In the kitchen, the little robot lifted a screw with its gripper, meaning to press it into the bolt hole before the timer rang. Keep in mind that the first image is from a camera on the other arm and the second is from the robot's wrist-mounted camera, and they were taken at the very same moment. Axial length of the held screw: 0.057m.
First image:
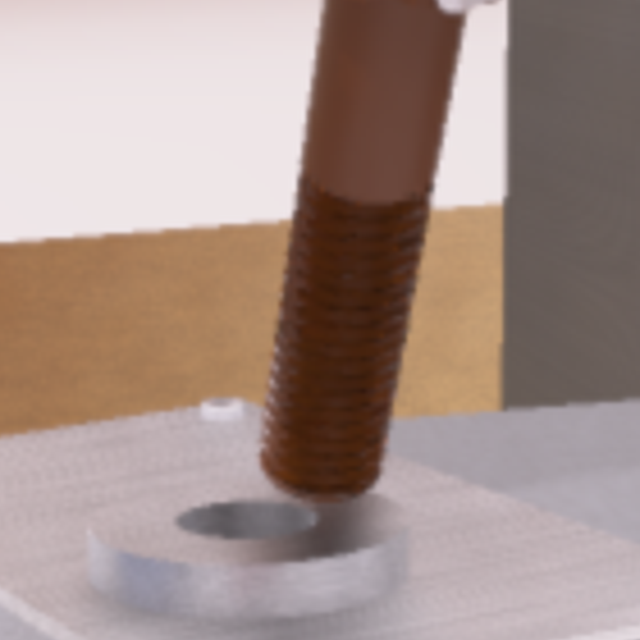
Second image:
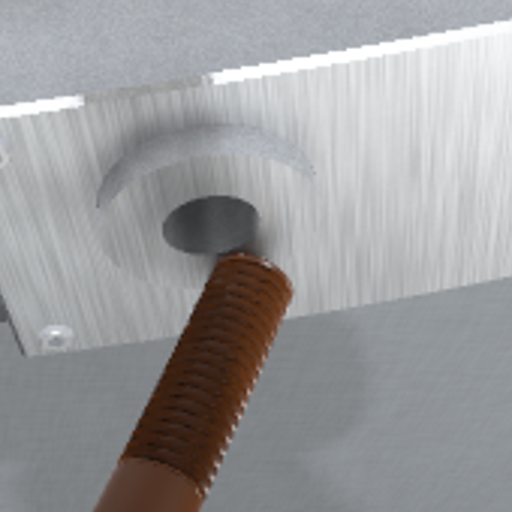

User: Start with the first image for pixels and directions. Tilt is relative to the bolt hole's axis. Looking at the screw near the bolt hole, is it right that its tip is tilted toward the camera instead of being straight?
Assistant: No
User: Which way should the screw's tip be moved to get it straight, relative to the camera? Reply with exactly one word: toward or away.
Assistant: toward
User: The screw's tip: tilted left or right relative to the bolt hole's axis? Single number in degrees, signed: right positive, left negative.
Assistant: -6.8
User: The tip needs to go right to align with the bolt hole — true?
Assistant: No
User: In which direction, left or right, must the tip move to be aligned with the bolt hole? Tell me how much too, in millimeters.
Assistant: Left, 6 mm
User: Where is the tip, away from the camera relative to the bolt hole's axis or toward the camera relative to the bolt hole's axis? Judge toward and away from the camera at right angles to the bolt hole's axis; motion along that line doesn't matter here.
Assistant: Away
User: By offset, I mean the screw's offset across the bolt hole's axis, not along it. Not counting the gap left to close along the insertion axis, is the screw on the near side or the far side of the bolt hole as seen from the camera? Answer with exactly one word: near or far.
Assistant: far
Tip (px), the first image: (319, 464)
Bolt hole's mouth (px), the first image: (246, 519)
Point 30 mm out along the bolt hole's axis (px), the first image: (240, 131)
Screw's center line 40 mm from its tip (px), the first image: (390, 29)
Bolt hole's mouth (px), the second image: (211, 226)
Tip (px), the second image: (253, 280)
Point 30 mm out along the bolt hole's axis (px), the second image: (246, 470)
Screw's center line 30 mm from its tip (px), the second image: (154, 494)
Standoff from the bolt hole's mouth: 2 mm
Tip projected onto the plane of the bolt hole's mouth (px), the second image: (251, 265)
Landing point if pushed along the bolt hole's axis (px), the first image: (319, 491)
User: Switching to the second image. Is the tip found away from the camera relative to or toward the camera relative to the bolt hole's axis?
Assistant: Away
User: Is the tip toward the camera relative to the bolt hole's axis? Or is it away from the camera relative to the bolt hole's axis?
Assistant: Away
